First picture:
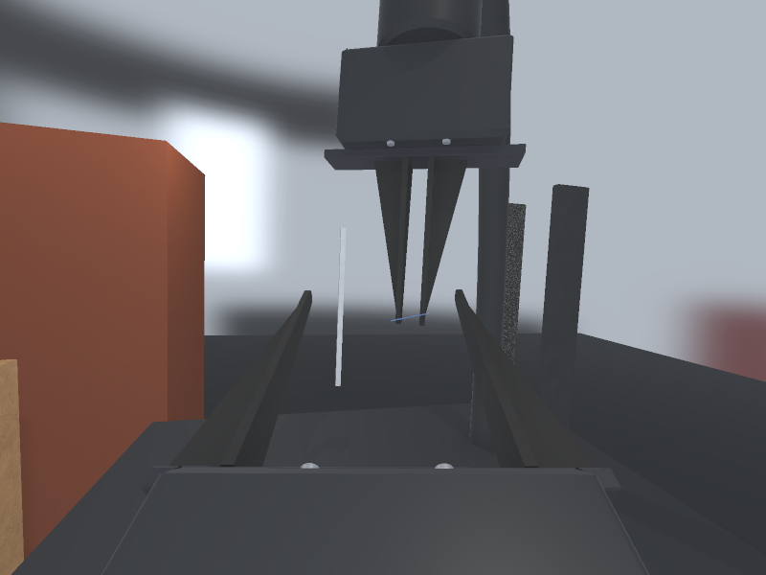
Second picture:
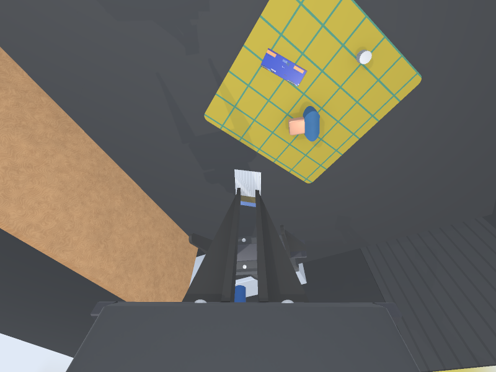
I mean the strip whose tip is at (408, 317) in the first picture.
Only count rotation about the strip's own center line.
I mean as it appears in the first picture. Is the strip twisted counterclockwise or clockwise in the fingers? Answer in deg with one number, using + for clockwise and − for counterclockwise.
-15
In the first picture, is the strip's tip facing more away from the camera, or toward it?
toward
